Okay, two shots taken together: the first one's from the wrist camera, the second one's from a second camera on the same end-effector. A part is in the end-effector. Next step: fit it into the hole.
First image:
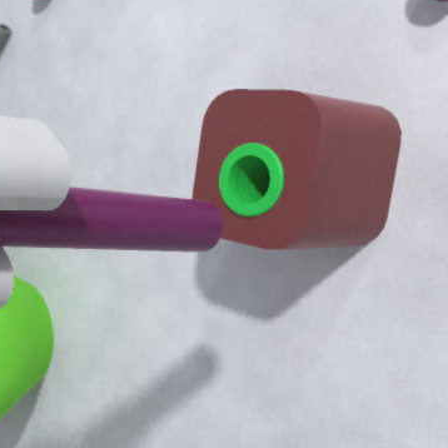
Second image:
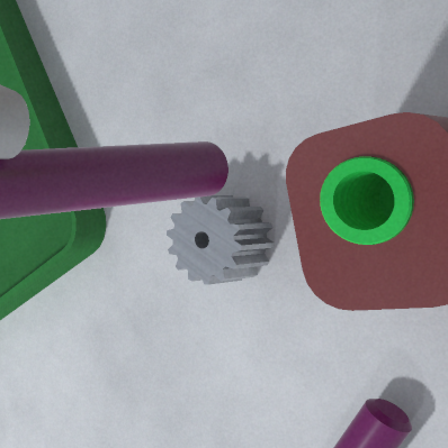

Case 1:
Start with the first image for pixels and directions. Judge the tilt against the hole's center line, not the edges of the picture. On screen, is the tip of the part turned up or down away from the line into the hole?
down
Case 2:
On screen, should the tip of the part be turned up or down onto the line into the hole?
up
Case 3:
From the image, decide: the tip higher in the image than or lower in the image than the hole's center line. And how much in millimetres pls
12.7 mm lower
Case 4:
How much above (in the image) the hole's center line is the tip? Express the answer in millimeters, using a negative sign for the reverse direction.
-12.7
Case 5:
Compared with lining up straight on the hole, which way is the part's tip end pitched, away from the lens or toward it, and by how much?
Away from the lens, 3°
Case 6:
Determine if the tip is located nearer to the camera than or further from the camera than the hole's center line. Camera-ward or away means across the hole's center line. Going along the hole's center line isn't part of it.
Nearer
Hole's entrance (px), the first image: [248, 179]
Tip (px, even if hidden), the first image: [204, 226]
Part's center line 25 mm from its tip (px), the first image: [135, 221]
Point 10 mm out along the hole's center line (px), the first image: [226, 178]
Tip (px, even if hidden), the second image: [209, 168]
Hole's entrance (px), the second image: [362, 200]
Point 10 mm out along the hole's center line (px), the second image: [340, 201]
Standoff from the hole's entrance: 35.2 mm
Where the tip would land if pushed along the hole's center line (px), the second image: [295, 170]
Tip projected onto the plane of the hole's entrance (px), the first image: [289, 225]
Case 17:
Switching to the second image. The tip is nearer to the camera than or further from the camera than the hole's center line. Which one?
Further
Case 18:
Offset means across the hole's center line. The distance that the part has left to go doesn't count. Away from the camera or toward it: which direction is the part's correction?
Toward the camera.
